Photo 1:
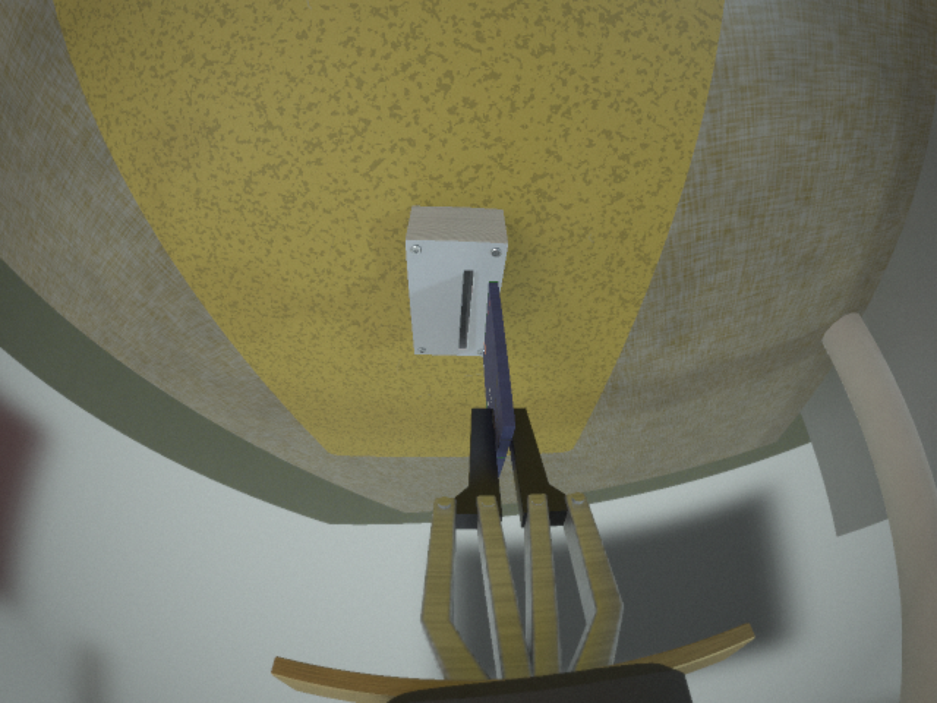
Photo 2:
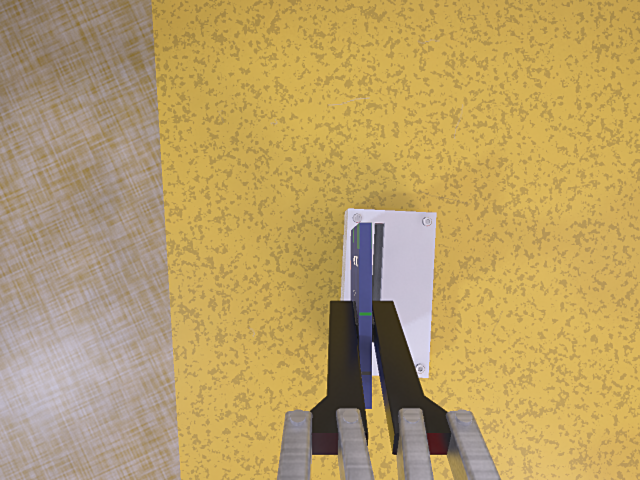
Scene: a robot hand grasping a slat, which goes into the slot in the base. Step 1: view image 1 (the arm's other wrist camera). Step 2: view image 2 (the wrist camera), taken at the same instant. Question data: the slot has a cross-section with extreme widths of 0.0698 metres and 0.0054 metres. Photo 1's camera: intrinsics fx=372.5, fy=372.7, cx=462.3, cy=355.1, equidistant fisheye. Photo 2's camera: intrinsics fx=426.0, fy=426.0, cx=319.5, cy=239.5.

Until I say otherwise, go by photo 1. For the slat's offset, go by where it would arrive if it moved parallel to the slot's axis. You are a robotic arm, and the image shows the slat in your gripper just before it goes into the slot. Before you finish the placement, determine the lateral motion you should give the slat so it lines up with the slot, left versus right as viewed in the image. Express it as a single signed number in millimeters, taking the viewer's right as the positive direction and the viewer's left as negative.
-14.1 mm

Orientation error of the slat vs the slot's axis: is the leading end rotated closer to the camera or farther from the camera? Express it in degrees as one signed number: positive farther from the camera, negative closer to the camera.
-1

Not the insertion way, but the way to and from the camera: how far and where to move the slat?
3.9 mm farther from the camera

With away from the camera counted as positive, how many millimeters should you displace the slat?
3.9 mm

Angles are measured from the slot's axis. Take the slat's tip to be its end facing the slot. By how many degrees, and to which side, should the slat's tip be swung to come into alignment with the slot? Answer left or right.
2 degrees, right

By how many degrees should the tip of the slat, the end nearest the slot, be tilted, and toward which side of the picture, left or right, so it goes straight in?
2° to the right

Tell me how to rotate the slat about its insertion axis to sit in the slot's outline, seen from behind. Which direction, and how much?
Clockwise, 3 degrees

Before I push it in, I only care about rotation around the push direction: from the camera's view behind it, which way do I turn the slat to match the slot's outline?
Clockwise
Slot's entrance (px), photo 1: (465, 314)
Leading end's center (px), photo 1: (489, 324)
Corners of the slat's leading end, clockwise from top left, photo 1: (488, 281), (498, 280), (490, 358), (482, 358)
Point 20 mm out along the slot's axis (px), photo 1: (465, 340)
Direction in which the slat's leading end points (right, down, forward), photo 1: [-0.03, -0.82, 0.57]
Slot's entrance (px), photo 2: (376, 282)
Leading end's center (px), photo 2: (354, 292)
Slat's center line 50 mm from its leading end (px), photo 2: (360, 304)
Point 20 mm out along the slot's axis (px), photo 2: (381, 286)
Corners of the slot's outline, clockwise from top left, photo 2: (374, 222), (384, 223), (378, 342), (369, 341)
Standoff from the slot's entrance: 11.9 mm
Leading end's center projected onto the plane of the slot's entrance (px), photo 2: (352, 290)
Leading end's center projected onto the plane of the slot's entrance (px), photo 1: (488, 309)

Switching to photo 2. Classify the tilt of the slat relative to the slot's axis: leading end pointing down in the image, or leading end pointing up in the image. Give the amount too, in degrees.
Down, 1°

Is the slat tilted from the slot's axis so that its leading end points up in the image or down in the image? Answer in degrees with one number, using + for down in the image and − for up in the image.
+1
